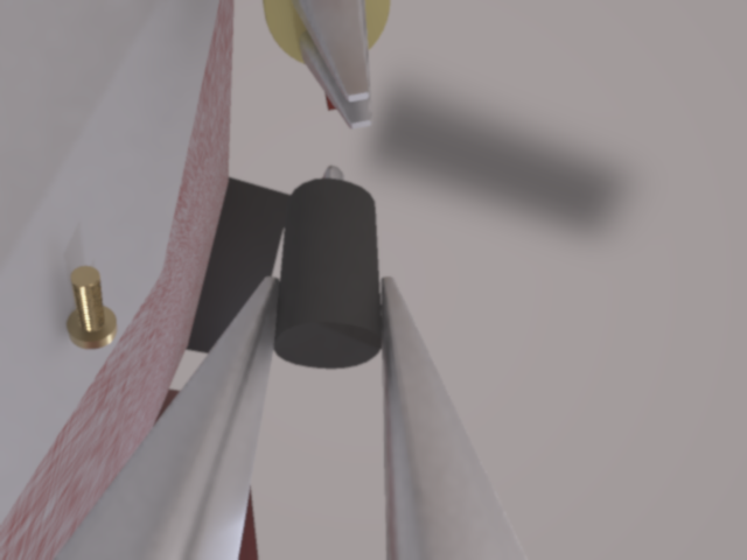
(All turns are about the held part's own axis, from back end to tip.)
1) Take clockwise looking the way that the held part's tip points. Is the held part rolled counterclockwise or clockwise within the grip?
clockwise
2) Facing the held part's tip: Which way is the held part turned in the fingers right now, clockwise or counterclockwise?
counterclockwise
